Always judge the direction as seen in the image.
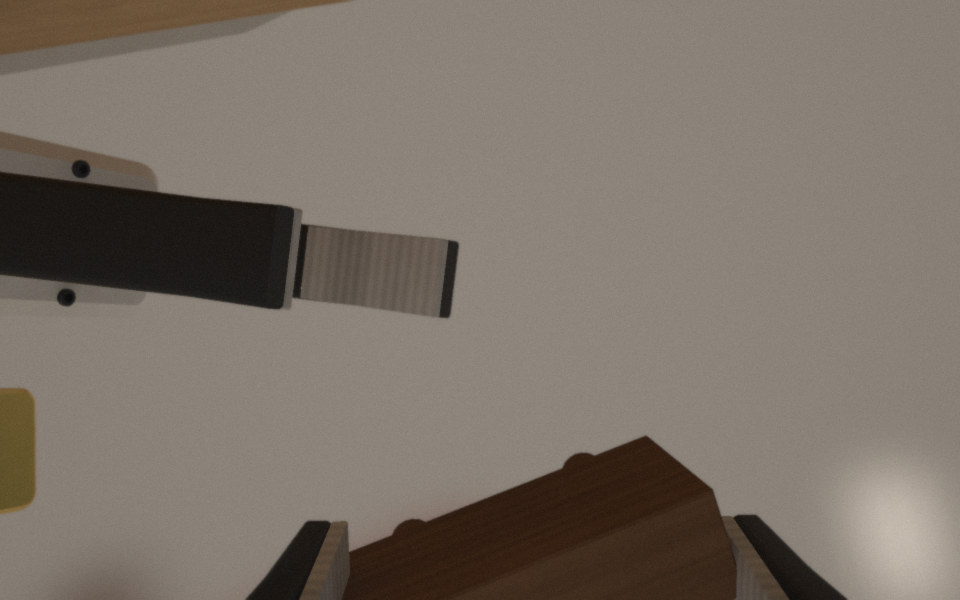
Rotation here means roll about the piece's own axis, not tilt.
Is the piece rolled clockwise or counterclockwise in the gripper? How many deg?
Counterclockwise, 18 degrees
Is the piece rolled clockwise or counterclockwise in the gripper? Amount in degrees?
Counterclockwise, 18 degrees
